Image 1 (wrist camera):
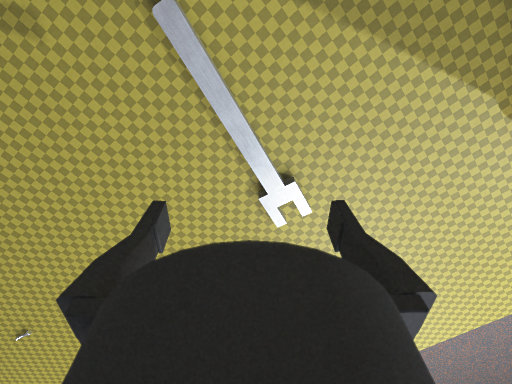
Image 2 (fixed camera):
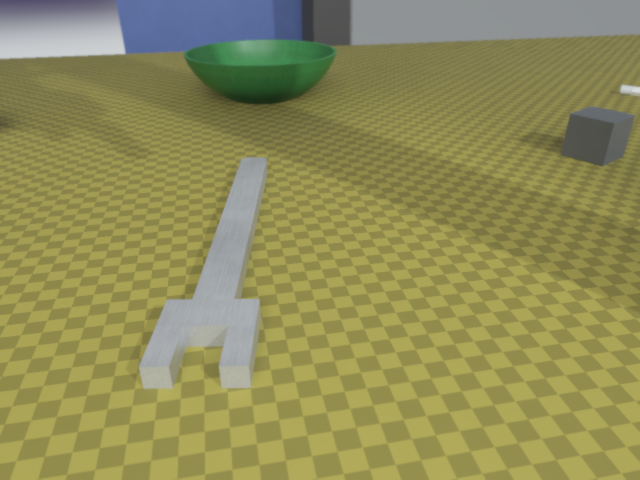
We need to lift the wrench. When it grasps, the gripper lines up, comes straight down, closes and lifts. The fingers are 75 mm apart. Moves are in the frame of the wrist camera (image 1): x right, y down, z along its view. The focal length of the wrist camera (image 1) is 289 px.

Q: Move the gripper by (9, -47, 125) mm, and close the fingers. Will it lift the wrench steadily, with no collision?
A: Yes.

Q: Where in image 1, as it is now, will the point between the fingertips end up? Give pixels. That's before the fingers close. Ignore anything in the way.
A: (262, 152)
